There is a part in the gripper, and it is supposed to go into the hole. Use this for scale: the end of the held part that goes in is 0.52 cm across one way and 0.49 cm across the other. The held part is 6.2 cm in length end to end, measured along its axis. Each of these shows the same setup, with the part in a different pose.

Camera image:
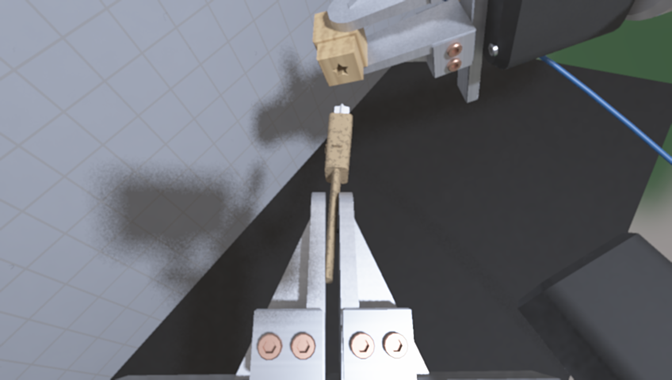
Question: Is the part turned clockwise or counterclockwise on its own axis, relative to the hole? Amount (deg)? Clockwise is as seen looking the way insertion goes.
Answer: clockwise, 16°
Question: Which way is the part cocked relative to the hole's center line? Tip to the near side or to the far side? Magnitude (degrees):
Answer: 0°
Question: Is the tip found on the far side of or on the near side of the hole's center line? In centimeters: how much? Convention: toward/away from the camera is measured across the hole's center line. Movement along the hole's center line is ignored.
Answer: far side, 0.20 cm

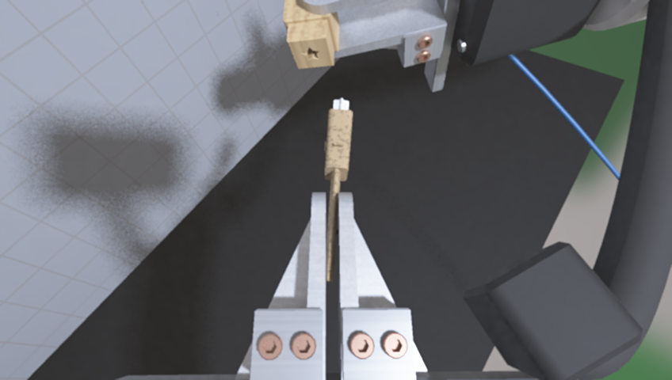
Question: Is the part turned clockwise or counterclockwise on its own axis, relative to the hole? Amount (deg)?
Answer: clockwise, 12°
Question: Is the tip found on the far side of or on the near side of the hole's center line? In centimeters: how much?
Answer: far side, 0.13 cm

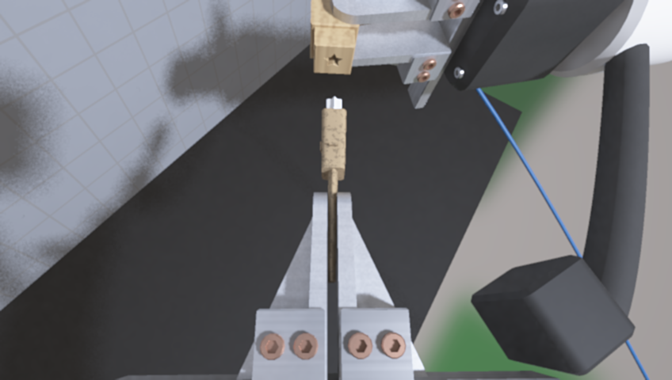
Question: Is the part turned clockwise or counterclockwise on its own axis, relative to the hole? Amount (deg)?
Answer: counterclockwise, 4°
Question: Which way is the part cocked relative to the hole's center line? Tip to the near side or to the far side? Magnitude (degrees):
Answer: near side, 1°
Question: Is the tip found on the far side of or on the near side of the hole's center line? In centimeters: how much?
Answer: 0.00 cm

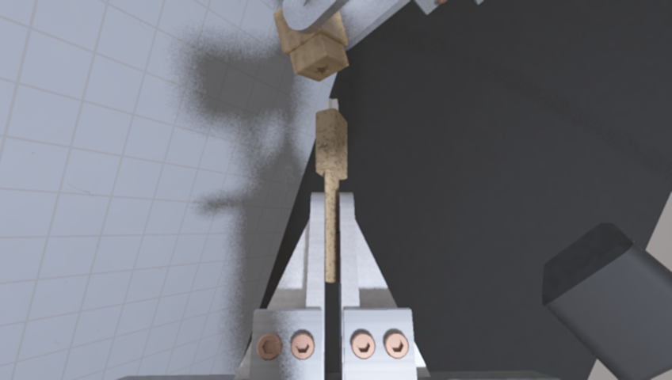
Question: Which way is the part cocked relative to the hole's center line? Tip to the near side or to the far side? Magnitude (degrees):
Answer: far side, 16°
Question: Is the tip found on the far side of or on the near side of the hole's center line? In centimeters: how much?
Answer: near side, 0.13 cm

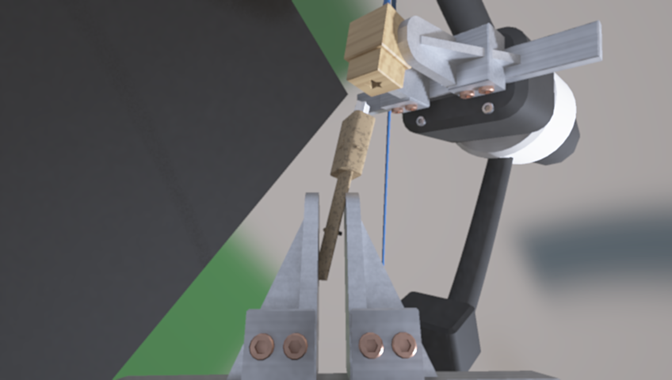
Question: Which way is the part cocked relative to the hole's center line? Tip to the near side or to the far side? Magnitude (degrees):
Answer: far side, 10°
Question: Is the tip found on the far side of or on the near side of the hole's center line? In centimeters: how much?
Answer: near side, 0.08 cm

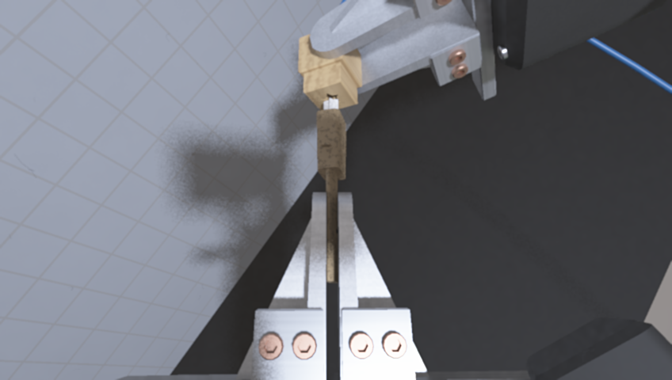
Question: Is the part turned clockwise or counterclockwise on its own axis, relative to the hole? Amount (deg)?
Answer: clockwise, 11°
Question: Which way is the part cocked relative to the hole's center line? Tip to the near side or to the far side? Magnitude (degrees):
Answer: 0°
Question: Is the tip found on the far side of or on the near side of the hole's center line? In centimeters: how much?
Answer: near side, 0.02 cm

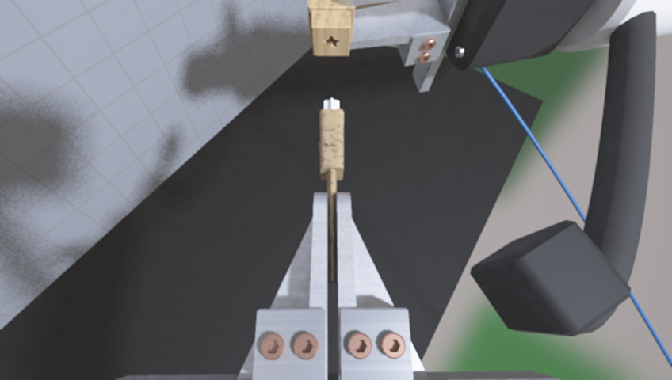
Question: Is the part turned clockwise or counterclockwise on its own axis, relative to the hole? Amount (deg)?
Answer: 0°
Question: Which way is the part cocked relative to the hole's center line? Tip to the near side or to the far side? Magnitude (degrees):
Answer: 0°
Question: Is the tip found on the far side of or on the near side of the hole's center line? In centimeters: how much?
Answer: 0.00 cm

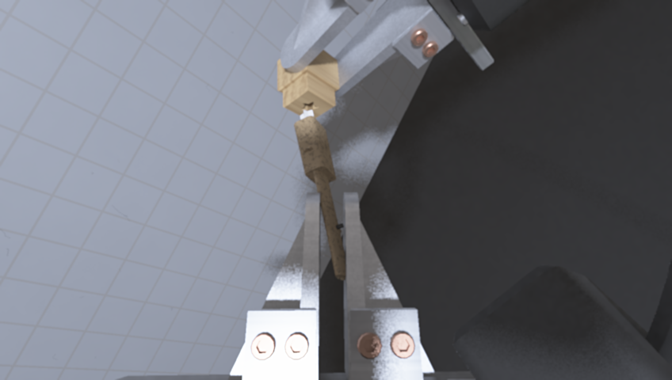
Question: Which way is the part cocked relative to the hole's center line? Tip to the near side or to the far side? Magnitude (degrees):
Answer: far side, 7°
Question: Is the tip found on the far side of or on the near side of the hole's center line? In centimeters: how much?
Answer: near side, 0.43 cm
